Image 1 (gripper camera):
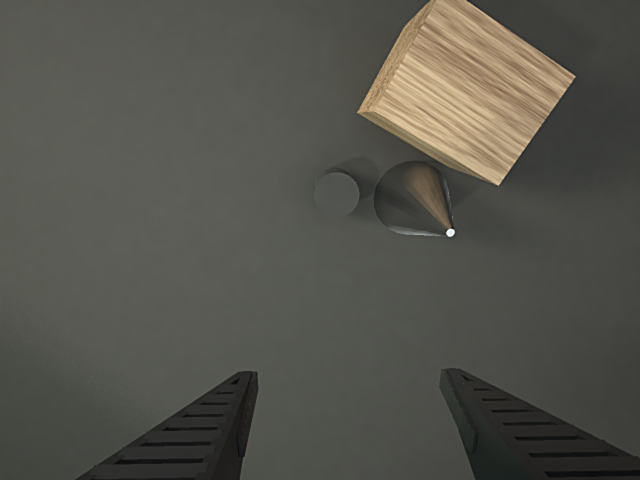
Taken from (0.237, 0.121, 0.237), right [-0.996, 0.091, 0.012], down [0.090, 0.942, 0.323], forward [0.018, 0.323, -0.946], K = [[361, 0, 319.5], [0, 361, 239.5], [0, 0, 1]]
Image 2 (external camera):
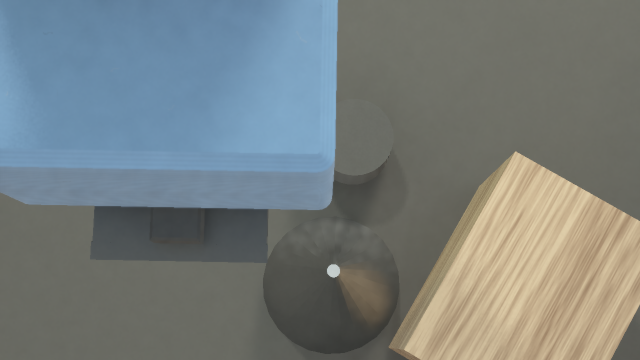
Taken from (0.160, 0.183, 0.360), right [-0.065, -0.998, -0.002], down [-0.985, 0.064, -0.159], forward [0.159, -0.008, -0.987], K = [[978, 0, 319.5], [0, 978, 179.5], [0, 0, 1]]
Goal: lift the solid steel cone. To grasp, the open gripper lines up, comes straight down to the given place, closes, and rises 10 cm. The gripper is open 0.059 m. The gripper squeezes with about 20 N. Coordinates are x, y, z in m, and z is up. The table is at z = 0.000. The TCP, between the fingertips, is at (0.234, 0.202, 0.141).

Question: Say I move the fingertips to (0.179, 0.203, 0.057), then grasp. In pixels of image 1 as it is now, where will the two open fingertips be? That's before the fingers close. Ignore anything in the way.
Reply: (382, 265) and (490, 264)

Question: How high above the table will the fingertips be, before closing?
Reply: 0.057 m

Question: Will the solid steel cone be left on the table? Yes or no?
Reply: Yes

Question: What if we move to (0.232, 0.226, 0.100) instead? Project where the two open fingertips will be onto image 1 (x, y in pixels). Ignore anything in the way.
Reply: (284, 361) and (414, 359)

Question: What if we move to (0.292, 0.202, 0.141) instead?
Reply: (80, 395) and (261, 392)

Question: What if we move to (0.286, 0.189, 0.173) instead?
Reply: (6, 447) and (263, 443)

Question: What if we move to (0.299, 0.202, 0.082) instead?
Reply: (142, 306) and (265, 305)
